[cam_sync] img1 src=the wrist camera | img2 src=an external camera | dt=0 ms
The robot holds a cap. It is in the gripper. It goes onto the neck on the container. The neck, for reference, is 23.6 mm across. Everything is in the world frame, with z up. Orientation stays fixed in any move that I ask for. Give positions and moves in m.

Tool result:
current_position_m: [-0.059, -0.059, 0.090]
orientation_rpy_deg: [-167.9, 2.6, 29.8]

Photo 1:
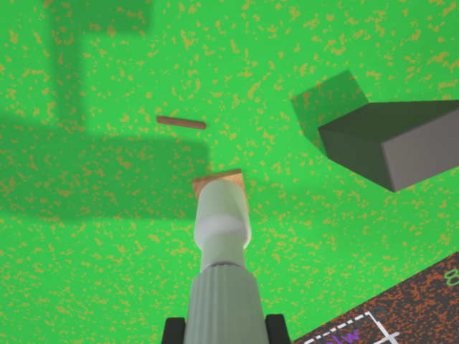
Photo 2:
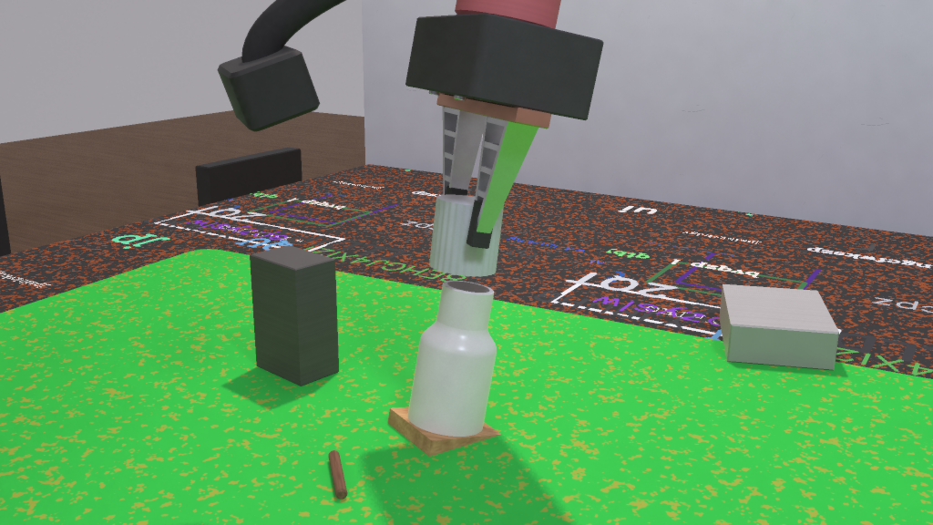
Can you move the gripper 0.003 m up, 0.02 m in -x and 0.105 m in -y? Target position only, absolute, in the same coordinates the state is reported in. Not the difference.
[-0.079, -0.164, 0.093]

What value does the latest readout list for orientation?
[-167.9, 2.6, 29.8]
